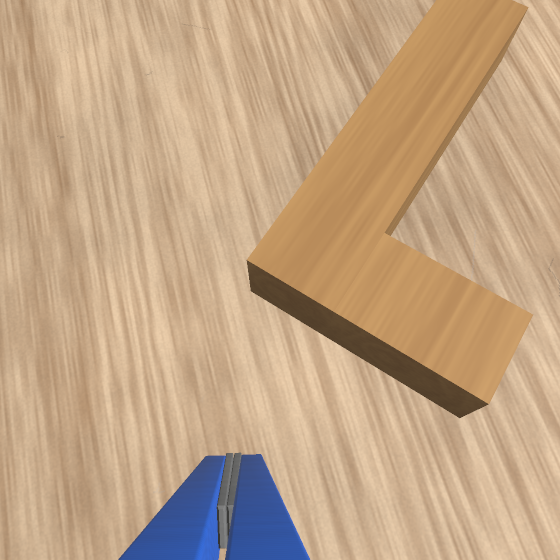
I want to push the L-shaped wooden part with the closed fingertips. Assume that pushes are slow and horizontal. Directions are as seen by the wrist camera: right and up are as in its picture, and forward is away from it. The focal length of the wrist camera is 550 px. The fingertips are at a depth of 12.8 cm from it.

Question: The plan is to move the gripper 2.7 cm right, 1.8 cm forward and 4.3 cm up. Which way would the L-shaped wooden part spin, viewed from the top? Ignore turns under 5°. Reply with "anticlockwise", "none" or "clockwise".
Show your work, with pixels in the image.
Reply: The push goes from [234, 470] to [341, 285].
In the image, it goes mostly up.
The center of mass is at [401, 185]. Projected to the push's height, it's at [403, 179].
The push's line passes through the center of mass.
Pushing up, through the center of mass, slides it with almost no turn.
Answer: none
